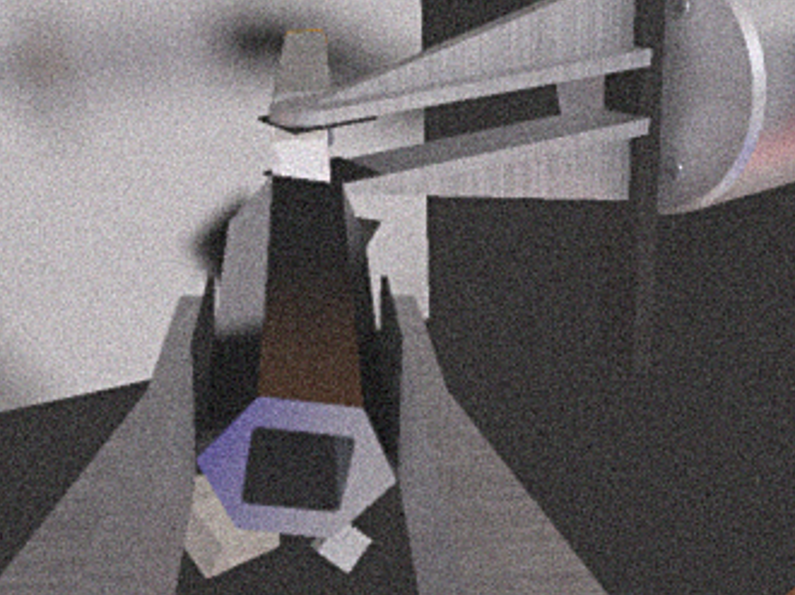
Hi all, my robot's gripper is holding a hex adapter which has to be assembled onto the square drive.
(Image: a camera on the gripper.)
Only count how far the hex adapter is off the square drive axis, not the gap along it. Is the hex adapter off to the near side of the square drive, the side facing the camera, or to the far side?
far
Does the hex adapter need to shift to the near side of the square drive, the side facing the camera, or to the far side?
near
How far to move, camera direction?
2.4 mm toward the camera.
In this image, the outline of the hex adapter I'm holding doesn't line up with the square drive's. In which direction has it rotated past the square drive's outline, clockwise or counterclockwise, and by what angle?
Clockwise, 13°.
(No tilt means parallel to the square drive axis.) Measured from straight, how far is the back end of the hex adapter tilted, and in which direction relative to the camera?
10°, away from the camera
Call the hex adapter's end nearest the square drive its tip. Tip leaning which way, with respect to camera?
Toward the camera.
